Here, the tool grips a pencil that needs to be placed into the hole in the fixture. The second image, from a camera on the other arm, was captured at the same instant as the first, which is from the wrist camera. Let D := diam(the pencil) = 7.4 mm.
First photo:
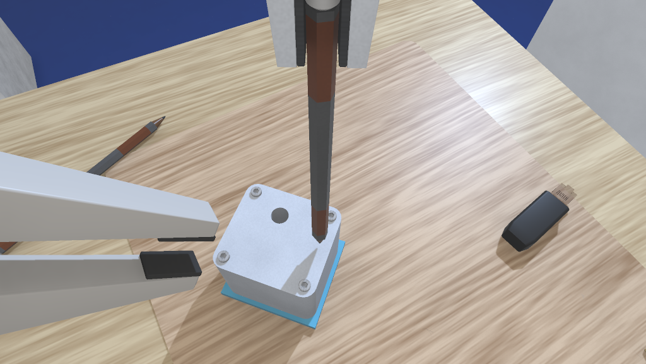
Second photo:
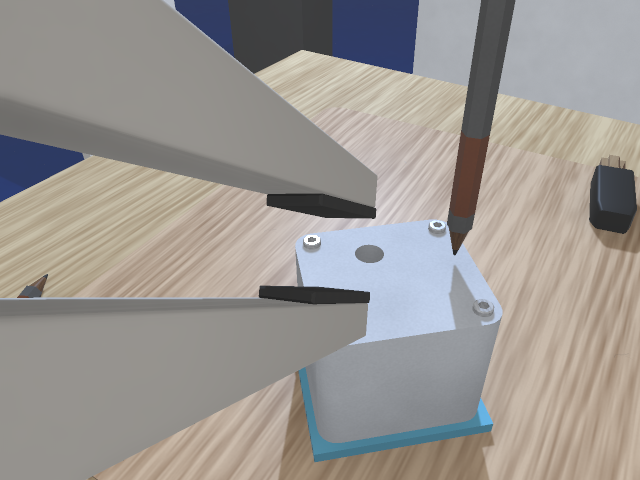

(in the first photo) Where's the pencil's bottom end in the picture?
(319, 242)
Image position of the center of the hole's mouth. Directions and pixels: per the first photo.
(279, 215)
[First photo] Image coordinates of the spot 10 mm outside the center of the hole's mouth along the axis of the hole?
(278, 206)
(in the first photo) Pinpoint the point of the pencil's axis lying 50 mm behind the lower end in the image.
(320, 192)
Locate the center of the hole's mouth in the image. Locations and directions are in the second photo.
(369, 253)
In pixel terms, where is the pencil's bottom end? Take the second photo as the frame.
(454, 254)
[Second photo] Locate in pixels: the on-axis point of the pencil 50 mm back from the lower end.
(481, 98)
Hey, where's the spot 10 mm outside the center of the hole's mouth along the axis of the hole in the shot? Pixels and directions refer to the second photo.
(370, 227)
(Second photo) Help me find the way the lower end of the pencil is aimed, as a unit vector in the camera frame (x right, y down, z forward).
[0.01, 0.79, 0.61]
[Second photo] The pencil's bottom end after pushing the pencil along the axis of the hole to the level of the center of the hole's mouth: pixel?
(453, 260)
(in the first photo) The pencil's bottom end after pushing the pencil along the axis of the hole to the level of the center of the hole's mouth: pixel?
(319, 244)
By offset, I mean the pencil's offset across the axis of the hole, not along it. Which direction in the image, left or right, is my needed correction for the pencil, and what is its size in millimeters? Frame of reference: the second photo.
Left, 25.7 mm
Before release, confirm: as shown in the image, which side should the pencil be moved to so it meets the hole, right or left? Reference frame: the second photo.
Left
